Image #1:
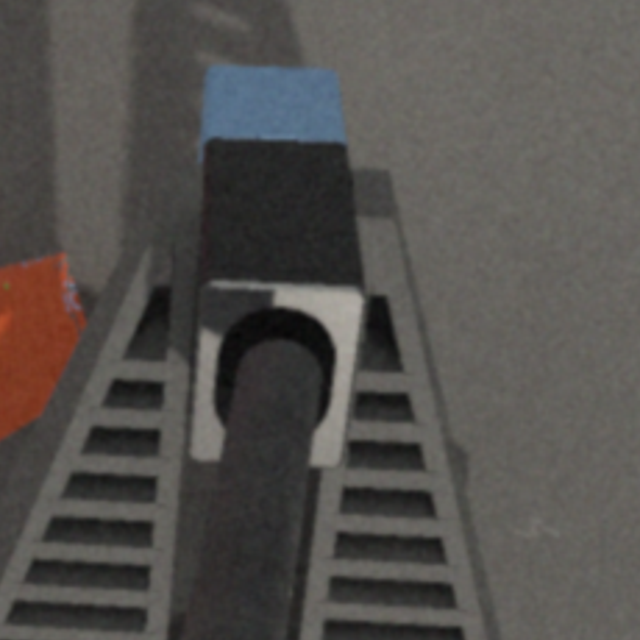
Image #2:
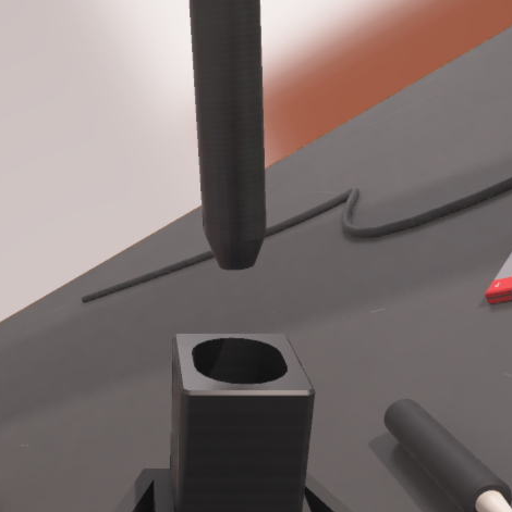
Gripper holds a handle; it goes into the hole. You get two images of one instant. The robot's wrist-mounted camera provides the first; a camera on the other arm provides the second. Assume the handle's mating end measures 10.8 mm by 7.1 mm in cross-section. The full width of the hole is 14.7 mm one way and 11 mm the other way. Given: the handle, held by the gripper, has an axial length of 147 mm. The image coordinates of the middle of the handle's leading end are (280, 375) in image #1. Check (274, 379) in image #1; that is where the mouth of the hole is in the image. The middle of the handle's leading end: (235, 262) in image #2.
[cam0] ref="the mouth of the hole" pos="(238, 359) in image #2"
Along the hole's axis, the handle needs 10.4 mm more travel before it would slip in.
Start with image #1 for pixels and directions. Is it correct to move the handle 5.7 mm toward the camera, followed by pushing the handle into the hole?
Not yet. That move goes the wrong way. Tilt the handle's tail end 5.9 deg right, pivoting on its leading end. Shift the handle 5.7 mm away from the camera. Then push it straight in.
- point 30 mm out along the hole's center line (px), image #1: (281, 550)
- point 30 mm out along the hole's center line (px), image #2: (254, 93)
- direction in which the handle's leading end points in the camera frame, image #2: [0.10, 0.90, 0.43]
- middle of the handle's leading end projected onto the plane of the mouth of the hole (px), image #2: (231, 342)
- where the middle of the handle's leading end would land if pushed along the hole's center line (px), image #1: (278, 322)
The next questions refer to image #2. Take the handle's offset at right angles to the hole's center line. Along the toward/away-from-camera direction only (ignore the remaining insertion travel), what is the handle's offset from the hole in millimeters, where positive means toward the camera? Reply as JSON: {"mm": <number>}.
{"mm": -5.7}
